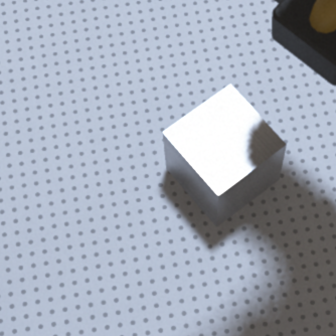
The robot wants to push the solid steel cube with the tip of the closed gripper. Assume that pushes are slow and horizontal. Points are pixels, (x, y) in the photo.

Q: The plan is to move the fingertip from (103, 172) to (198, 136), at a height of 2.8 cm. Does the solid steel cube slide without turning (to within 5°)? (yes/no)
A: no
